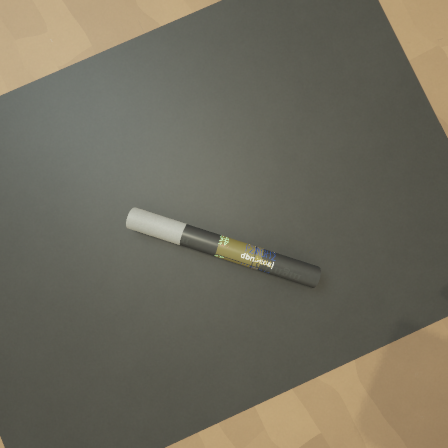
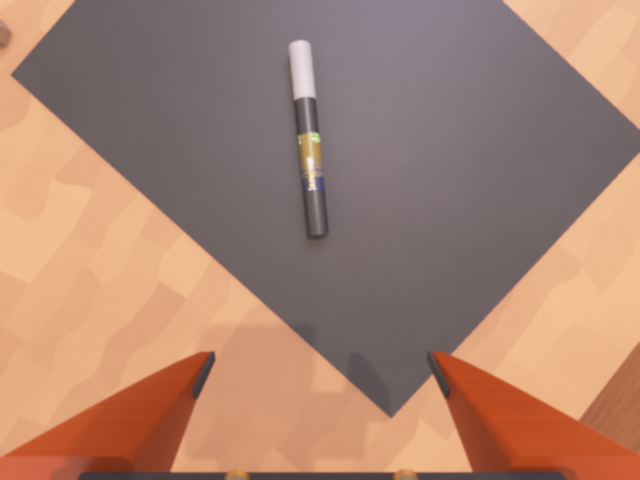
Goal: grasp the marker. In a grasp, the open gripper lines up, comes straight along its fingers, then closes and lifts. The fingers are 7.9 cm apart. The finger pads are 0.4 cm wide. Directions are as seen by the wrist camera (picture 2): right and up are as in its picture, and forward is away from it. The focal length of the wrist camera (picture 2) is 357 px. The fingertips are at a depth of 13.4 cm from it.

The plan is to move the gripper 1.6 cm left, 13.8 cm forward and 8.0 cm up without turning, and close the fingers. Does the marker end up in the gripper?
Yes

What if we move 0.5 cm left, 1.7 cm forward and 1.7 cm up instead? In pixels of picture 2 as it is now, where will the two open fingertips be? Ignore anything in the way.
(215, 301) and (402, 301)

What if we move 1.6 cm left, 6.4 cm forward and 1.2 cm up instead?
(220, 295) and (363, 295)

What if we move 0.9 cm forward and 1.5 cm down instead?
(222, 386) and (420, 386)

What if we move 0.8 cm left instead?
(193, 355) and (404, 355)

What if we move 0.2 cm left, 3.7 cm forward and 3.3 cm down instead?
(233, 400) and (398, 400)

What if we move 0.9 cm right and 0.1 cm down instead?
(239, 359) and (451, 358)
